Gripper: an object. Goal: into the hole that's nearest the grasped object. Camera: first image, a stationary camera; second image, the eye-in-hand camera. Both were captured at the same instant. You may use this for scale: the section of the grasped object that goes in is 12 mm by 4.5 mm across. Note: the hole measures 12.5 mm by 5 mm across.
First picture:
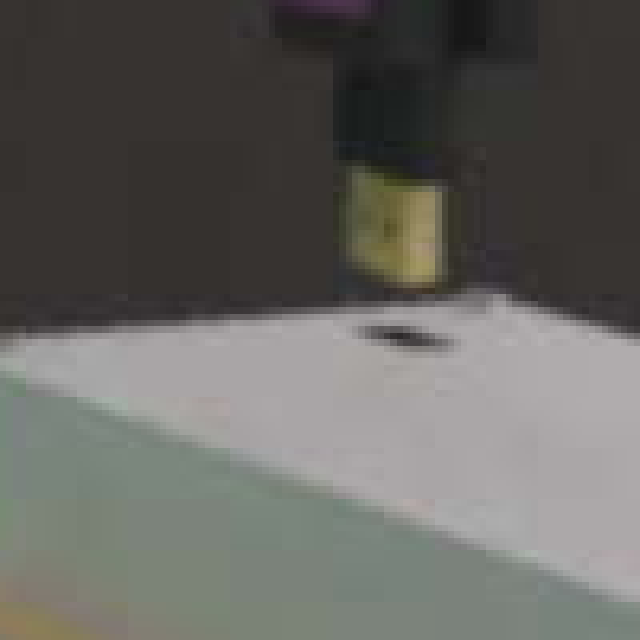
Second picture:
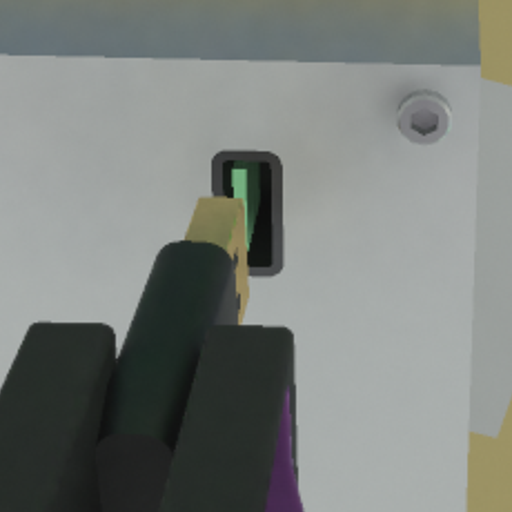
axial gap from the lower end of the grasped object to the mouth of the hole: 8 mm

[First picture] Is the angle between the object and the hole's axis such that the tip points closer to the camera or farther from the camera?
farther

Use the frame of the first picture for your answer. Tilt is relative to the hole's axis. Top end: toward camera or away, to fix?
away
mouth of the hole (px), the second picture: [247, 214]
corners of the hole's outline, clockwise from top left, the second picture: [222, 160], [270, 161], [273, 267], [225, 266]
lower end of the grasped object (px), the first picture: [392, 270]
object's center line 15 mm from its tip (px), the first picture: [395, 144]
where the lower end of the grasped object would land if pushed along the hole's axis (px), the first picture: [391, 337]
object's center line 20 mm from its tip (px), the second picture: [182, 378]

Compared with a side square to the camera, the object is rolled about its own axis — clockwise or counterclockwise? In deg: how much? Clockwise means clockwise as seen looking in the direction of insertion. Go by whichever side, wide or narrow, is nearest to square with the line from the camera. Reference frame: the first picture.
Can't tell exactly from this view: somewhere between 20 degrees counterclockwise and 49 degrees counterclockwise. A closer look or another angle would help.
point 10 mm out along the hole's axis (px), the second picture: [235, 264]
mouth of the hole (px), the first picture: [404, 337]
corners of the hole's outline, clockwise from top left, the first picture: [357, 330], [394, 327], [452, 345], [415, 348]
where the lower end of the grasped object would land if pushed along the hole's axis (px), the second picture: [234, 208]
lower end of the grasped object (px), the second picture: [224, 246]
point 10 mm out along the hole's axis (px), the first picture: [406, 252]

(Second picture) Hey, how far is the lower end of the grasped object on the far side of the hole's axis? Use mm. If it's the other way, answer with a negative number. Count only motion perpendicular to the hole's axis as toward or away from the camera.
0

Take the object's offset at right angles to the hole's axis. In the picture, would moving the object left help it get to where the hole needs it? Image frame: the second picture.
No

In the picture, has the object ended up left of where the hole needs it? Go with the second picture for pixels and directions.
Yes

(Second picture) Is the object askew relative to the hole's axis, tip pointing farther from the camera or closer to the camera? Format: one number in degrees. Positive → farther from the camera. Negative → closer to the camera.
-5

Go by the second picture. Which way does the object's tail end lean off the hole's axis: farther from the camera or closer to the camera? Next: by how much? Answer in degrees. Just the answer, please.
5 degrees farther
